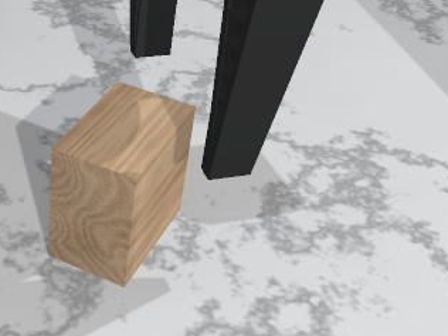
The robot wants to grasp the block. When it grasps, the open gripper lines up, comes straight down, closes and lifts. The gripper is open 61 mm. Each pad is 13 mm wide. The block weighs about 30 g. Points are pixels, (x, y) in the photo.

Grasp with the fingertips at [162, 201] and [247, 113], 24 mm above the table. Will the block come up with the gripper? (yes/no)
no
